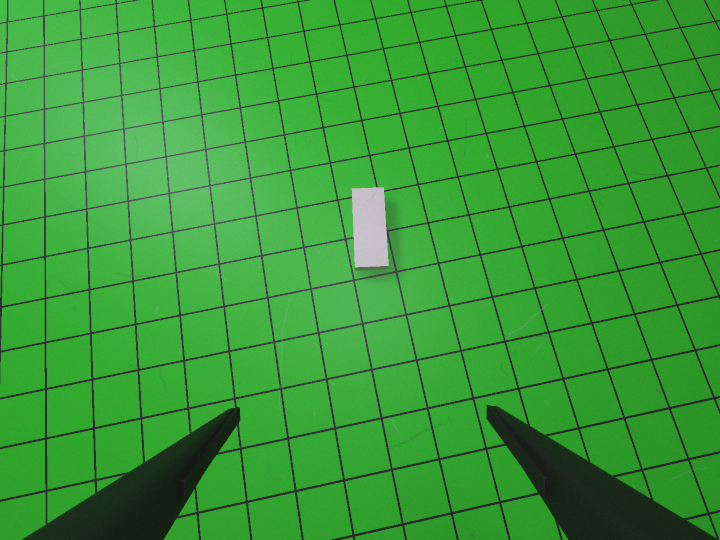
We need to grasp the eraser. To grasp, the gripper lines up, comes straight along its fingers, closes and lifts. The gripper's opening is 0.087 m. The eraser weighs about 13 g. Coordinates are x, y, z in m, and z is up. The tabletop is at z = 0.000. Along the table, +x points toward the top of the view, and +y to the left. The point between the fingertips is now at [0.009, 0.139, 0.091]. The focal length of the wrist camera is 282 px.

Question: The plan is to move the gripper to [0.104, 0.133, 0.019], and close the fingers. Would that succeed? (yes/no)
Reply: no

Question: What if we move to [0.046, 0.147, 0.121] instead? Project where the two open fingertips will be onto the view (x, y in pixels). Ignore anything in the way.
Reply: [176, 303] and [492, 300]

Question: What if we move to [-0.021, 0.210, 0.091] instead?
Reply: [24, 509] and [282, 507]

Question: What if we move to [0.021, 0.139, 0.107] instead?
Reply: [221, 386] and [504, 384]
